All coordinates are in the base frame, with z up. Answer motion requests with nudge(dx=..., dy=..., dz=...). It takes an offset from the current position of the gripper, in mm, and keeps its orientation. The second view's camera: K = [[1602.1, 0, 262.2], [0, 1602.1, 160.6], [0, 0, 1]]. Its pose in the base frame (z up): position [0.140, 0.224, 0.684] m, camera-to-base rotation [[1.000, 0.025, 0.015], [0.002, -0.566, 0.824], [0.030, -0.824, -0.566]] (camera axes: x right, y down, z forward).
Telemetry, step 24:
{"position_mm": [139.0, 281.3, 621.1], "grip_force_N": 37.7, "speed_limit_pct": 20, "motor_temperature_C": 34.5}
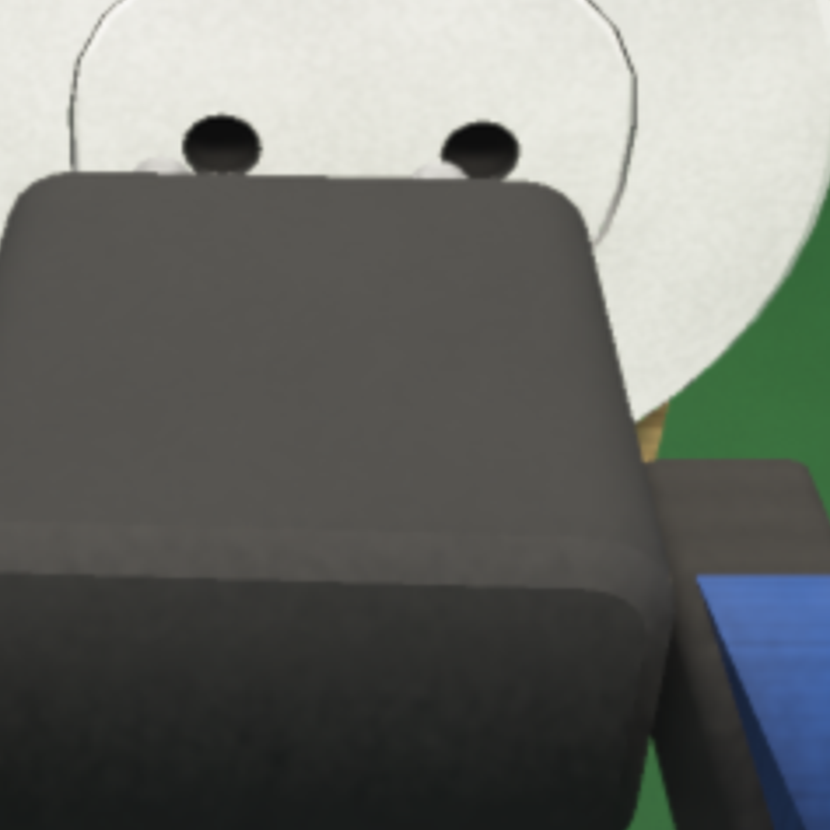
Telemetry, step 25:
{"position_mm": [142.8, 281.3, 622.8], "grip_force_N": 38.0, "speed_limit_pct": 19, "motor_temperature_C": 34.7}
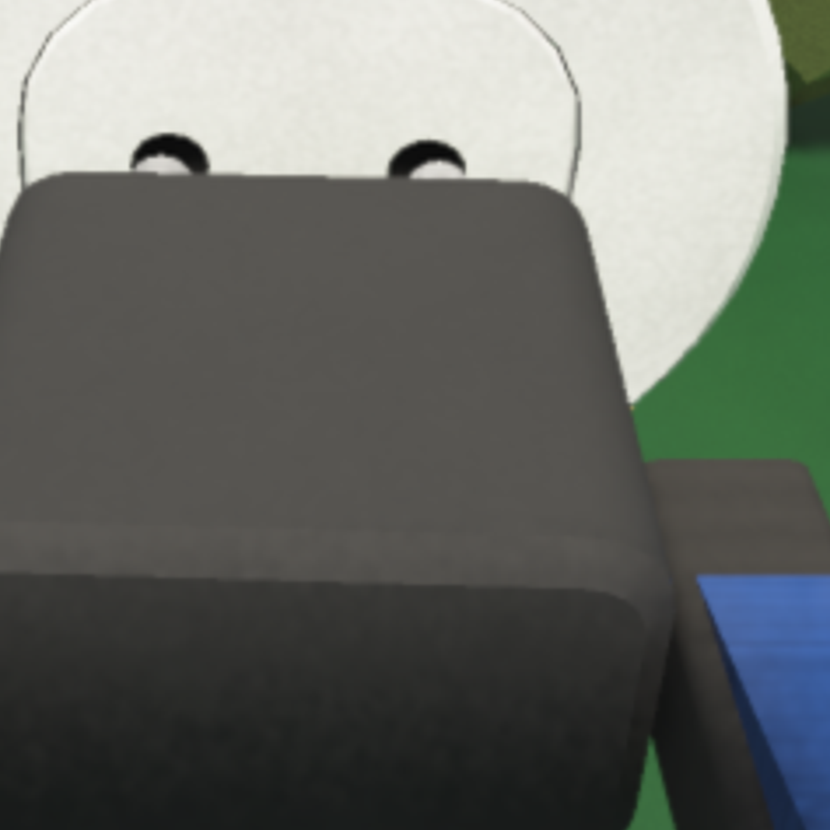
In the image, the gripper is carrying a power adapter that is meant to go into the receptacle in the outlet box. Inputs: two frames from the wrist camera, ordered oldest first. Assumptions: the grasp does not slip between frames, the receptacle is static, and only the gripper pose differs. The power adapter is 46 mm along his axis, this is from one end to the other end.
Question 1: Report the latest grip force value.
38.0 N

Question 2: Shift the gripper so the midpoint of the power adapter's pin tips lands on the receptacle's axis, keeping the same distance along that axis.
nudge(dx=0.2, dy=0.0, dz=-3.6)

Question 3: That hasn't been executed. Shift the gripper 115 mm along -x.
nudge(dx=-115.0, dy=0.0, dz=0.0)
